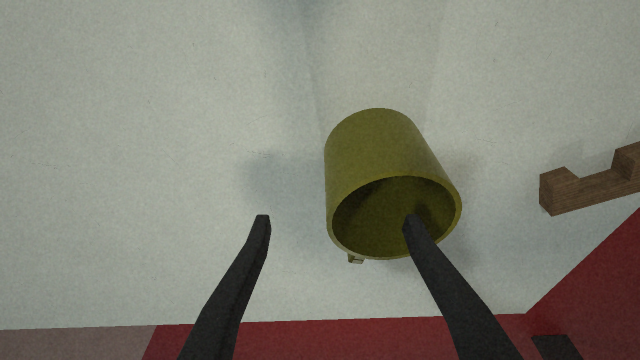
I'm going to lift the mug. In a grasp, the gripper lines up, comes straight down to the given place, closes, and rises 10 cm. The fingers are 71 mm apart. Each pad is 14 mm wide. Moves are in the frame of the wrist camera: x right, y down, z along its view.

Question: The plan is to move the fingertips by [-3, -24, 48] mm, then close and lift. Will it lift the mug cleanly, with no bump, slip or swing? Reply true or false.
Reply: true
